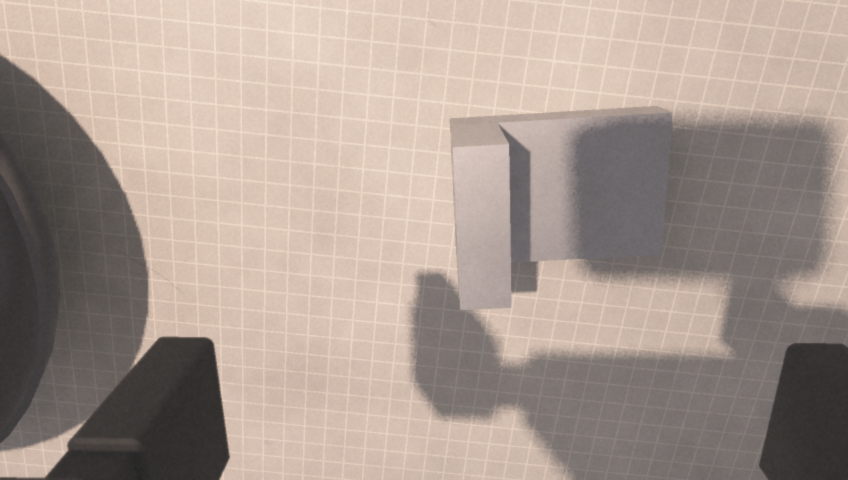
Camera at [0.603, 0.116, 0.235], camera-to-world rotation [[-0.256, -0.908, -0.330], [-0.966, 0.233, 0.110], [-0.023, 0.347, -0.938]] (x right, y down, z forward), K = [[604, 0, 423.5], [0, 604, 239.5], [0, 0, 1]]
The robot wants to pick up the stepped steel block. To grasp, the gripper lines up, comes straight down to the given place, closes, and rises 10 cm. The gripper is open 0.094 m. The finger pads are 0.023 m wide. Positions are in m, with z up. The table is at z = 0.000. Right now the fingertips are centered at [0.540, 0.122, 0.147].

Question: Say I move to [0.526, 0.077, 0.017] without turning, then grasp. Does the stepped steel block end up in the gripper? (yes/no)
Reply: no
